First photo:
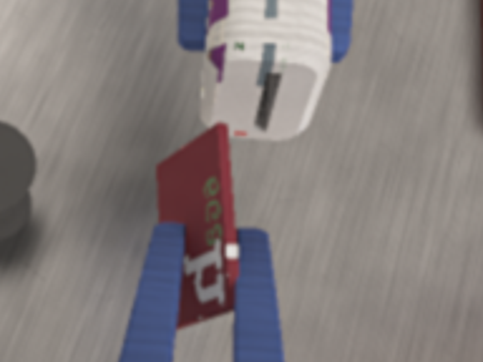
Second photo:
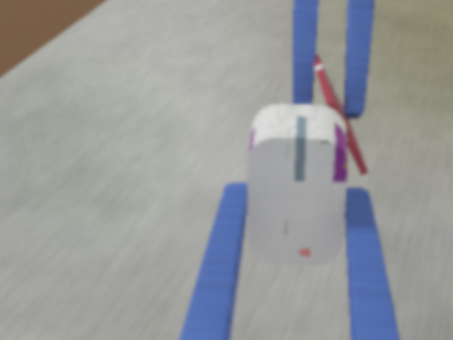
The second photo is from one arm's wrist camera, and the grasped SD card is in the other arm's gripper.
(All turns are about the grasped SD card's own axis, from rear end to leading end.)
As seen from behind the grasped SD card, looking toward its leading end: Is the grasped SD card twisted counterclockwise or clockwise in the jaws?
clockwise
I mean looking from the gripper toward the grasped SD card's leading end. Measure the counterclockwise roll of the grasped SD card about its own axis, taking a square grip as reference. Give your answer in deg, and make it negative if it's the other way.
-29
